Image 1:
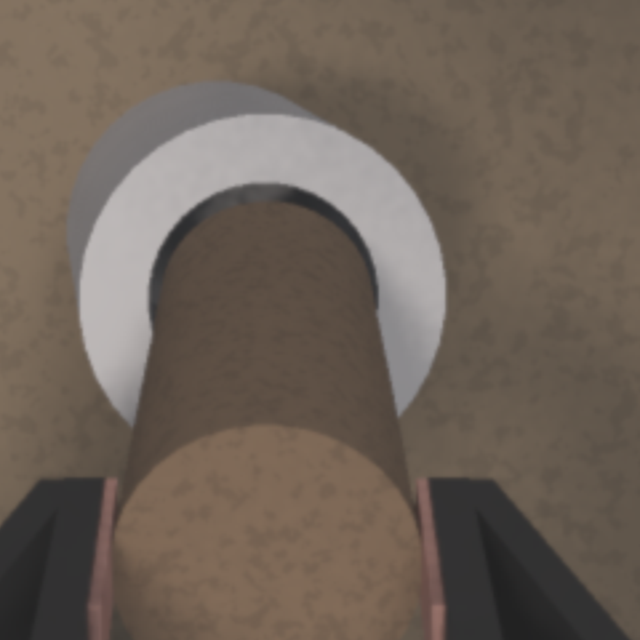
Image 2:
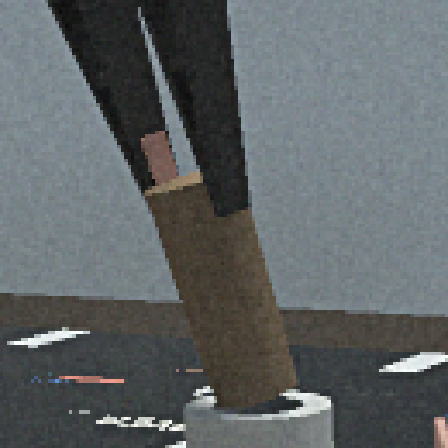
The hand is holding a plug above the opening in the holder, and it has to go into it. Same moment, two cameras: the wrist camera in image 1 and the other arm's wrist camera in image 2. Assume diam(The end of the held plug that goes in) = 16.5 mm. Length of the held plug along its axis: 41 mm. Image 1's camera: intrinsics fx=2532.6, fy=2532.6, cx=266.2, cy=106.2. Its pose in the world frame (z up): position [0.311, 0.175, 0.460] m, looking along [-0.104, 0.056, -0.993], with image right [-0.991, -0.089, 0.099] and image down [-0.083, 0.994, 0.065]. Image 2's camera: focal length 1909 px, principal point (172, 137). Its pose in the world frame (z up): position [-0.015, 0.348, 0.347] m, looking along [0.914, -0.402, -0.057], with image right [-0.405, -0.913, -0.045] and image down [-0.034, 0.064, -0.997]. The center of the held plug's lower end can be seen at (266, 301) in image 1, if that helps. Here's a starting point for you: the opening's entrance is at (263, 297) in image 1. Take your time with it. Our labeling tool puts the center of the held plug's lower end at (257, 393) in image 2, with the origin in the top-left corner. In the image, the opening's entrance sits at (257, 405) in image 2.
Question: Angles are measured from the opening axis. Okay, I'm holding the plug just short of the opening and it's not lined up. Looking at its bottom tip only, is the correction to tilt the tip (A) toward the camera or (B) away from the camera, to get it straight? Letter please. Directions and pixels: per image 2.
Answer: A
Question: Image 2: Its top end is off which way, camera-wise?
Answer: Toward the camera.
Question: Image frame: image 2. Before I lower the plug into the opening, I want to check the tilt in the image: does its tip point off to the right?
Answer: Yes
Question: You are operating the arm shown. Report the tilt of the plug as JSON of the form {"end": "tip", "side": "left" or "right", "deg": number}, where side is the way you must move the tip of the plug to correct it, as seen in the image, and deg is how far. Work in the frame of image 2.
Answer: {"end": "tip", "side": "left", "deg": 14}
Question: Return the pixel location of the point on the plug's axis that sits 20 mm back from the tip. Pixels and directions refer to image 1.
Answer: (266, 416)
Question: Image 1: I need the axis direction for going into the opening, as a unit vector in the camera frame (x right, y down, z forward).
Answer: [-0.10, -0.06, 0.99]
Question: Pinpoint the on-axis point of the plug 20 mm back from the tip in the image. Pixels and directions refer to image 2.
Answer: (225, 288)
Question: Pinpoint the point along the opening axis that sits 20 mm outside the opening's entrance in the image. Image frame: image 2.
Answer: (252, 294)
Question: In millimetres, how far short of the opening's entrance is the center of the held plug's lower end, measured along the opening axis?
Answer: 2.1 mm
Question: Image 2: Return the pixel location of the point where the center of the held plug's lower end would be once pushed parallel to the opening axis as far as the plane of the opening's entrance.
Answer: (257, 405)
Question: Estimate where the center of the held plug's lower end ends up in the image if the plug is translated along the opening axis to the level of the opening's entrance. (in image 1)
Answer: (263, 297)
